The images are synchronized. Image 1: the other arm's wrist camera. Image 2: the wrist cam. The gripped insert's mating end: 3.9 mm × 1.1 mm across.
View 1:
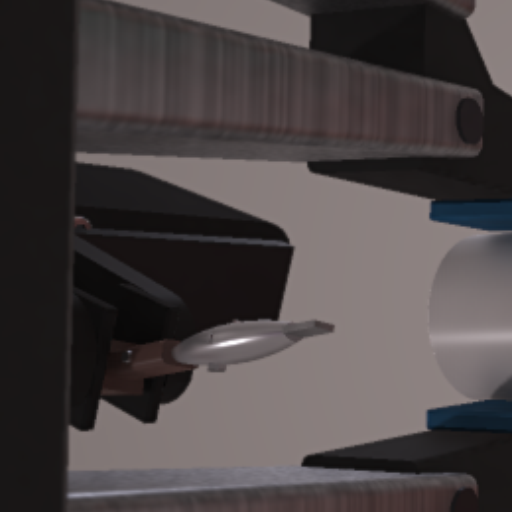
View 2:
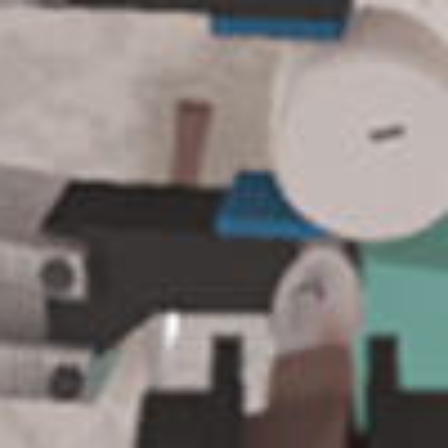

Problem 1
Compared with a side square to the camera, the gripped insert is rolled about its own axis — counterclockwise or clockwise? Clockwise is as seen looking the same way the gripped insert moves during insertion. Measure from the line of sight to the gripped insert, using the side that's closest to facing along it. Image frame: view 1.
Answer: counterclockwise

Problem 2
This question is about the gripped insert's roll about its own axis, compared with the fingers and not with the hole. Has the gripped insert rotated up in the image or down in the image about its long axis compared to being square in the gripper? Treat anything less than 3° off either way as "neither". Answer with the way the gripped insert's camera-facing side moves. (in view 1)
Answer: up

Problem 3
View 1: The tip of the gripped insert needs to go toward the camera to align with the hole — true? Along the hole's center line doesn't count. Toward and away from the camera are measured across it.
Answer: no

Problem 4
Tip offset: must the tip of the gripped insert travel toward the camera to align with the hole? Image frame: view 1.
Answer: no

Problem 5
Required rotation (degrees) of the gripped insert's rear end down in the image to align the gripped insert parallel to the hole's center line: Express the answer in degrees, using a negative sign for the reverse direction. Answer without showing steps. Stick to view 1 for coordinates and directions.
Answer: -7

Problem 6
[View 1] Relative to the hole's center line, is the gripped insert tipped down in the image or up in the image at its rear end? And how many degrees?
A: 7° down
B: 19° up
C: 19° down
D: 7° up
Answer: A

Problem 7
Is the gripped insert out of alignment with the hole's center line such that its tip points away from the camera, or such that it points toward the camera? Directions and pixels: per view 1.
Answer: away

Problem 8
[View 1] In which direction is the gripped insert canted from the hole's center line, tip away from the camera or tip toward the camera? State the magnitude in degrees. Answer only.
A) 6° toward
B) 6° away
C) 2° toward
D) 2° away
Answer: D

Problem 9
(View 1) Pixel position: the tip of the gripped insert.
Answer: (324, 325)

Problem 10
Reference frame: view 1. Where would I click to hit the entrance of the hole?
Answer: (486, 330)

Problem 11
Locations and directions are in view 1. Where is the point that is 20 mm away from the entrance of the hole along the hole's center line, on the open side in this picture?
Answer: (380, 332)

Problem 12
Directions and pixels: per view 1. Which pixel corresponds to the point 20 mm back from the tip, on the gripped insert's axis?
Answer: (227, 345)

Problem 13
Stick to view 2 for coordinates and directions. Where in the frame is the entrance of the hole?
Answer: (387, 134)

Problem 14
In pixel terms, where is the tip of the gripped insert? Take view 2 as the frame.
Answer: (322, 241)

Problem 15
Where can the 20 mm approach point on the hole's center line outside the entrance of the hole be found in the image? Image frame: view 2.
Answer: (397, 213)

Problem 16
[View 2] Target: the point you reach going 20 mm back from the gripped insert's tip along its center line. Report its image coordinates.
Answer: (317, 320)

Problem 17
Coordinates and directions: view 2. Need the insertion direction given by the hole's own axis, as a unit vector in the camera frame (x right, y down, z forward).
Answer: [0.00, -0.21, 0.98]

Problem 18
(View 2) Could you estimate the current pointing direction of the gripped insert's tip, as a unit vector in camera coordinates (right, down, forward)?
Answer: [0.04, -0.09, 1.00]

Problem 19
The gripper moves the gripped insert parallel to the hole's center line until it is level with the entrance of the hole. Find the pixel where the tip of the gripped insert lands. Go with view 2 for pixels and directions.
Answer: (320, 145)

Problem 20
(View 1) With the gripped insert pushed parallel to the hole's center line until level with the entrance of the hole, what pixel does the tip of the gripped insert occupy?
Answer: (451, 321)

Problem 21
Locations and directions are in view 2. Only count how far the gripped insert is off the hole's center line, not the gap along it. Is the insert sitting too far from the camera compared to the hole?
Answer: Yes
